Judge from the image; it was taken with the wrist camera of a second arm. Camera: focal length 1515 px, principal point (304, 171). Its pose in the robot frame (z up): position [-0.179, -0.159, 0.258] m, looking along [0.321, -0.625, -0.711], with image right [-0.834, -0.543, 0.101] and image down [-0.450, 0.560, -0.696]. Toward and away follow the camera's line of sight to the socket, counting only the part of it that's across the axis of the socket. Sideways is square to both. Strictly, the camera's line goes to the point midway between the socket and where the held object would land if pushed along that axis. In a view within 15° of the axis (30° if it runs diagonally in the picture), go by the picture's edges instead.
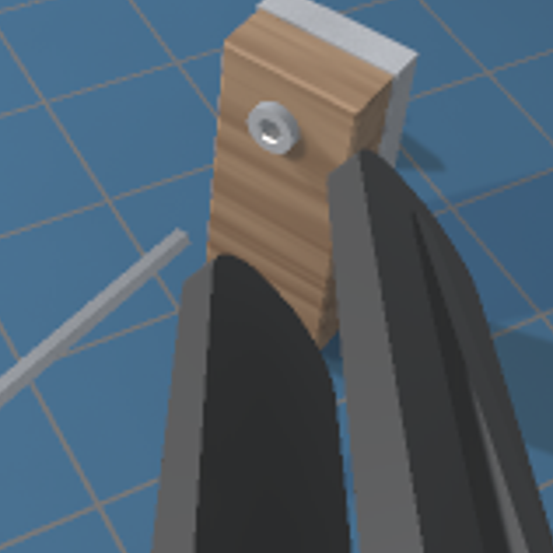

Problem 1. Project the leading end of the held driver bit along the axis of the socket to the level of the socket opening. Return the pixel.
(255, 164)
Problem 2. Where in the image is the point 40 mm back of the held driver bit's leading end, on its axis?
(36, 361)
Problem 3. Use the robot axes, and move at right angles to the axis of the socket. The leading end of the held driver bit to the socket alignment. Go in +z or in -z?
+z
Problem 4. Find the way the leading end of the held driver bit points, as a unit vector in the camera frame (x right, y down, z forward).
[0.53, -0.47, 0.70]
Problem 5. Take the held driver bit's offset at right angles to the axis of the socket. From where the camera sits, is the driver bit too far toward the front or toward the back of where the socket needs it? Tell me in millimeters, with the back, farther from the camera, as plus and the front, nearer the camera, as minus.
+9.9 mm
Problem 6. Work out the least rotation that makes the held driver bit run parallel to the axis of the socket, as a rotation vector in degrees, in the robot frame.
[-7, 0, 0]
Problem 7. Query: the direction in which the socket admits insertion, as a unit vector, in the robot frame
[0.00, -1.00, 0.00]
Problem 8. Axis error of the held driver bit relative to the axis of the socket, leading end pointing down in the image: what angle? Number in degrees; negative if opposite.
3.3
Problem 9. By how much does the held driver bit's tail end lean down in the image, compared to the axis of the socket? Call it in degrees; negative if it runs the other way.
-3.3
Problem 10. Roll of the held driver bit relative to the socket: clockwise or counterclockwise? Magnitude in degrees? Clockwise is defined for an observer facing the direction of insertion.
Unclear from this view: probably between 16.0° clockwise and 41.0° counterclockwise. A closer look or another angle would help.
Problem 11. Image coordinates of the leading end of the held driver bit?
(181, 237)
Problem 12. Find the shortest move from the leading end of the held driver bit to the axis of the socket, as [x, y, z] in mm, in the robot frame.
[-2.1, 0.0, 10.0]
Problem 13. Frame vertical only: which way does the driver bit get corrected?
Toward the top
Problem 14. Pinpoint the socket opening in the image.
(269, 131)
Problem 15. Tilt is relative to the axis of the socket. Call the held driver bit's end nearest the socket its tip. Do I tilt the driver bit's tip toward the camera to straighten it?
Yes.
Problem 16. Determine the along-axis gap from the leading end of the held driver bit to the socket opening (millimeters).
23.7 mm
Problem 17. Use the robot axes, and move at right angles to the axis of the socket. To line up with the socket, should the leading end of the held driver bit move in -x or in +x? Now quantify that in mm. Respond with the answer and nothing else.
-x, 2.1 mm
